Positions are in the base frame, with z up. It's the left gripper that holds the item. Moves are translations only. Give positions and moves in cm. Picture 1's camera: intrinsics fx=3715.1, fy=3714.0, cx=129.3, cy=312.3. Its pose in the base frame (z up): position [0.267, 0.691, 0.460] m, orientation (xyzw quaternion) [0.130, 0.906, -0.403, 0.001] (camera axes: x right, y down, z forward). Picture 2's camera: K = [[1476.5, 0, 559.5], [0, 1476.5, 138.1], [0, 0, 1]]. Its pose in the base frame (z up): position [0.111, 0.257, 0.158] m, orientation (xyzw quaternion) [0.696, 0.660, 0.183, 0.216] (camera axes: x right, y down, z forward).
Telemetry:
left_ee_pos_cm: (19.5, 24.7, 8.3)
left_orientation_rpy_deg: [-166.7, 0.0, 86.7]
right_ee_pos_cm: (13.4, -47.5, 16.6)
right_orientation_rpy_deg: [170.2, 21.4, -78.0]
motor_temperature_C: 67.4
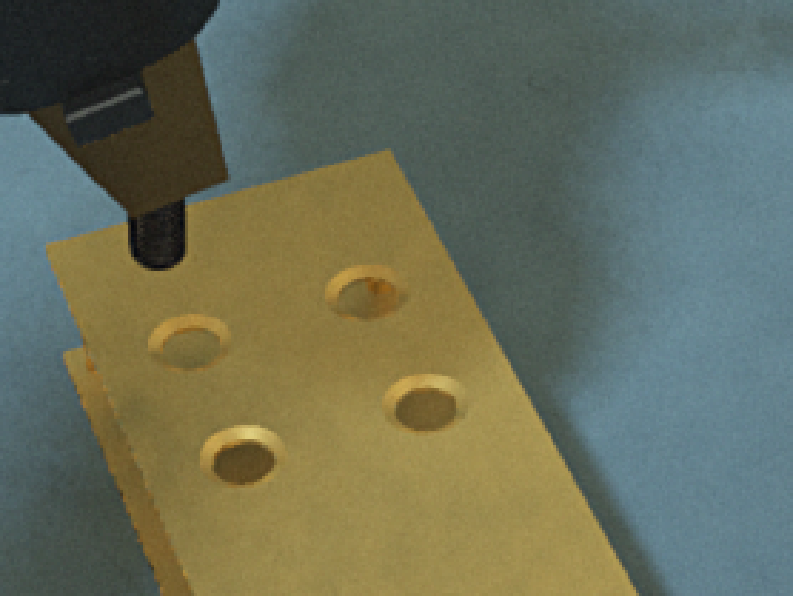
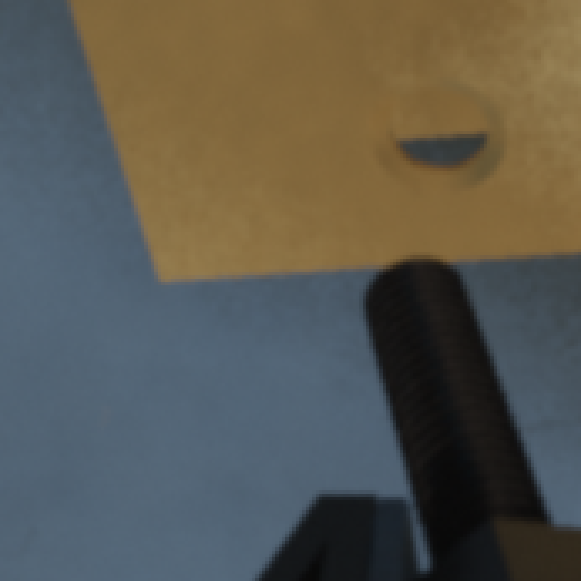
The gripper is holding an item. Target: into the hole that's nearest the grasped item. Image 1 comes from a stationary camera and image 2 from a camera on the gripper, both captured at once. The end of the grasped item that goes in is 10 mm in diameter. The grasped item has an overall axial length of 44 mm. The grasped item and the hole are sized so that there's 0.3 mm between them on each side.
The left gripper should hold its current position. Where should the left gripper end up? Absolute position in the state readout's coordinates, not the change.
(19.5, 24.7, 8.3)
